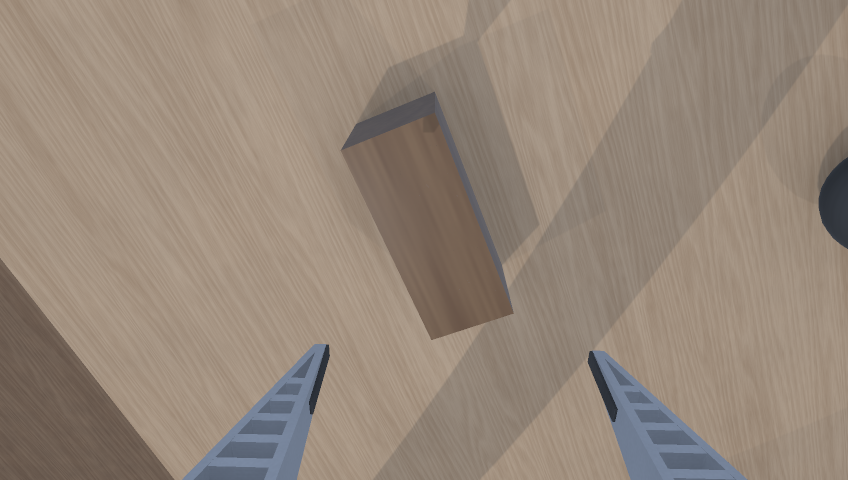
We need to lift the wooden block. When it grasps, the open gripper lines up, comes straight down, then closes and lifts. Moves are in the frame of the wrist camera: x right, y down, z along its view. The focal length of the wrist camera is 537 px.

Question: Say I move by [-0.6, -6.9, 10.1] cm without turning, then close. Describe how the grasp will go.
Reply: It's held firmly, and lifts cleanly.
